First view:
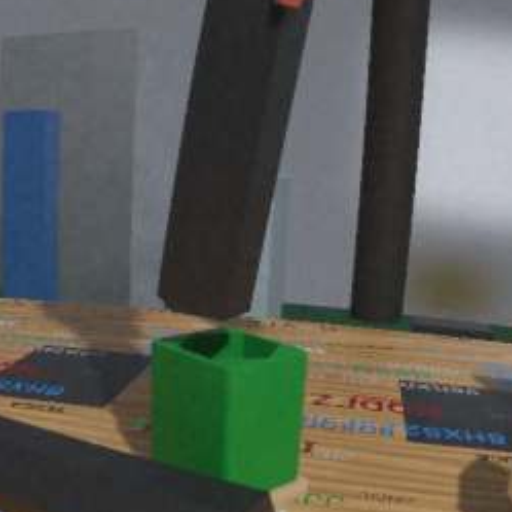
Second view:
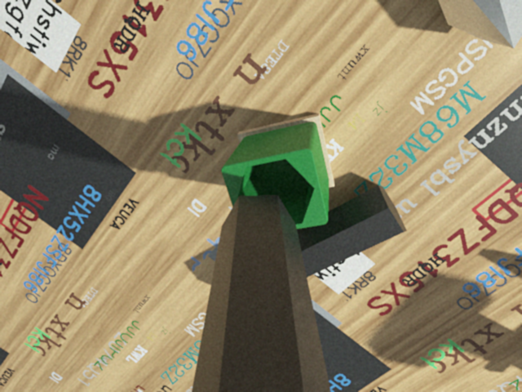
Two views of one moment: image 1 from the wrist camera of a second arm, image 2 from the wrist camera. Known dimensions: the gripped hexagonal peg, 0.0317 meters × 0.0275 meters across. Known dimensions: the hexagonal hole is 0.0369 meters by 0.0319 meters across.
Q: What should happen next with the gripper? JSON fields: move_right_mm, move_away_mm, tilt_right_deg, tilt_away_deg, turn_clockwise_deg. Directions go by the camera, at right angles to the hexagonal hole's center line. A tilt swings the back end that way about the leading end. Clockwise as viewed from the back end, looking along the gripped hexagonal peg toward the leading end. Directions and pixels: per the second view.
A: {"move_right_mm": 2.3, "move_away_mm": -8.9, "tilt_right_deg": -9, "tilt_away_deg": 6, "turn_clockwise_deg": -15}
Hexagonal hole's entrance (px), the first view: [229, 345]
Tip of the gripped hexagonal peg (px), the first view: [203, 302]
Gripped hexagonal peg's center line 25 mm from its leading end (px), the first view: [215, 231]
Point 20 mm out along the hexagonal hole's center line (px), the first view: [231, 287]
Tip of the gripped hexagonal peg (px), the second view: [258, 225]
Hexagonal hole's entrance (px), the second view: [274, 195]
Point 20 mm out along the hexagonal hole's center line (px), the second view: [267, 215]
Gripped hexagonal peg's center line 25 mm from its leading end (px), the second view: [259, 254]
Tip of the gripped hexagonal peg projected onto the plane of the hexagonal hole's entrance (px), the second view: [264, 210]
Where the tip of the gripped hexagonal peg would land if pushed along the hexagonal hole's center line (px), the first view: [201, 343]

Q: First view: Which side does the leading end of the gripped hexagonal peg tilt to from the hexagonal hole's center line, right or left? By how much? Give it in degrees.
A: Left, 7°

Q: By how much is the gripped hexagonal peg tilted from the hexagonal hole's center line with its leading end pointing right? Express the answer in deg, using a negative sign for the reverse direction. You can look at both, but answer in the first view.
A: -7
